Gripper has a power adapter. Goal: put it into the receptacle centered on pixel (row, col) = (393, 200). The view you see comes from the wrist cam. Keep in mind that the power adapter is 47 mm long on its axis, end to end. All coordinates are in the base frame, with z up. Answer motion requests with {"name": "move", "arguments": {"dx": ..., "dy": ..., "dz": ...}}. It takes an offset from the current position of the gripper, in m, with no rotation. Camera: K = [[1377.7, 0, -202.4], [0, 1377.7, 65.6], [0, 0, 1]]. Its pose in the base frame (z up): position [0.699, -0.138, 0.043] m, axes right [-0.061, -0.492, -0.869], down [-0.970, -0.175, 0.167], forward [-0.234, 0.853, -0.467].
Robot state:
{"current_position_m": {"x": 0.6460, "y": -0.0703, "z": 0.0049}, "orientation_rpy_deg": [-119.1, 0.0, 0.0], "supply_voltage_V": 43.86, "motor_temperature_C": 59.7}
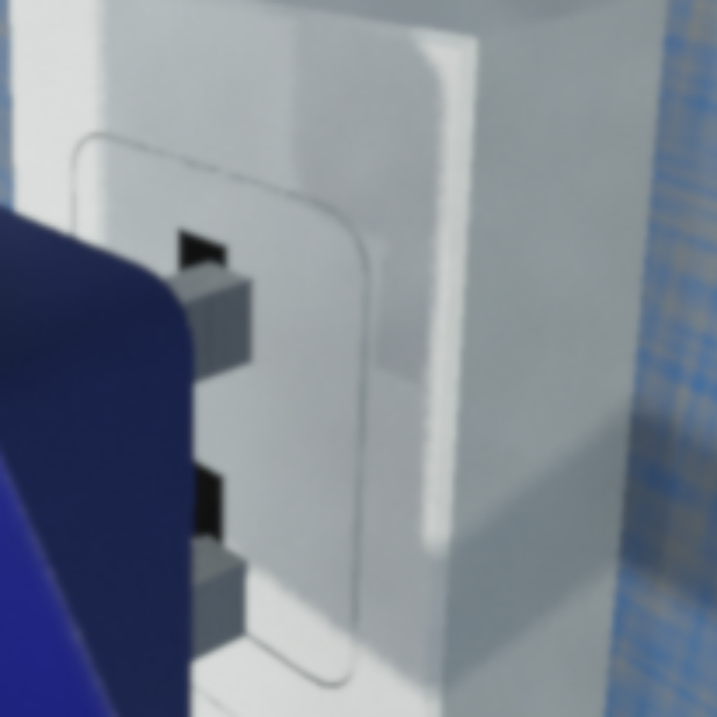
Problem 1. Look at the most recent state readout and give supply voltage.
43.86 V
